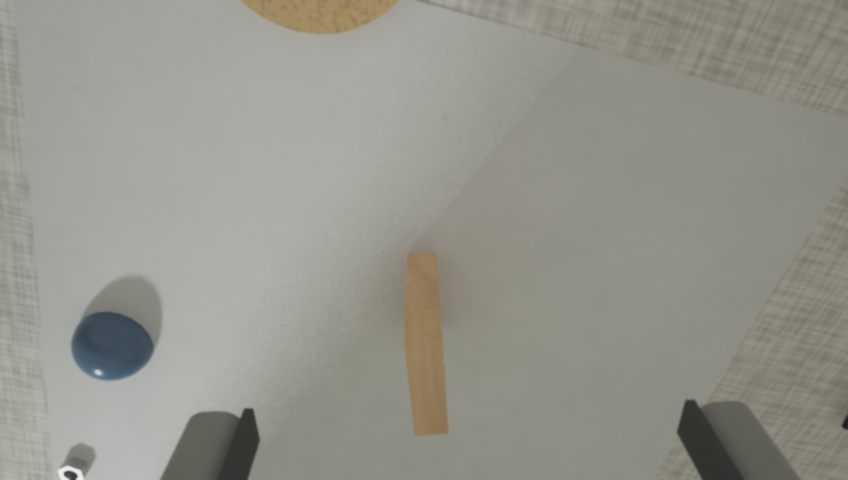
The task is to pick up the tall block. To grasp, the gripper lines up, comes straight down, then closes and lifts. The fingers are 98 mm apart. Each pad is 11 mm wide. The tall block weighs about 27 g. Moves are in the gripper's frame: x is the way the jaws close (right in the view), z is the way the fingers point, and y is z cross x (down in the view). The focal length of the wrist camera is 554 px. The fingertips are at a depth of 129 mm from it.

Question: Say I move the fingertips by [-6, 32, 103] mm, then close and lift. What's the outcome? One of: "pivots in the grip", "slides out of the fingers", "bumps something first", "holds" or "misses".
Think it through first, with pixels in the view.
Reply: Open fingertips: [317, 295] and [548, 291]
Their height above the table: 34 mm
Way in: clear.
The fingers overlap it by 34 mm from their tips.
Width at the pads: 14 mm
Once gripped, the pads press on it head-on.
Weight: about 27 g
Center of mass: [426, 336], 22 mm horizontally from the middle of where it's gripped
The pads can hold that.
Answer: holds
